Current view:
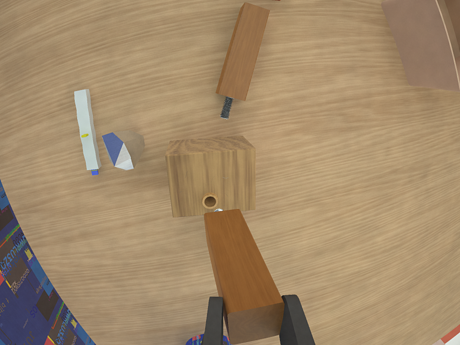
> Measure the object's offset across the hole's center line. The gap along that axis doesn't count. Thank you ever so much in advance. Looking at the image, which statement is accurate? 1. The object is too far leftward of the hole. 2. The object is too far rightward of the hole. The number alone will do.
2
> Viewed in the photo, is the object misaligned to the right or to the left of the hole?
Right
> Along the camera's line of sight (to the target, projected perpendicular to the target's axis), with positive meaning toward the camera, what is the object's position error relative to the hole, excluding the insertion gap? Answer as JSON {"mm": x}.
{"mm": -3}
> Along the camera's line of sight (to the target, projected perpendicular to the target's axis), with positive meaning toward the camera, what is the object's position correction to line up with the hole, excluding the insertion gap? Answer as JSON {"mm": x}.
{"mm": 3}
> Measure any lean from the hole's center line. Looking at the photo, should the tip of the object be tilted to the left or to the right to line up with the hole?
To the right.
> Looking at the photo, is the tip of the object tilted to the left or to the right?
To the left.
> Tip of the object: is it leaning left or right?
Left.
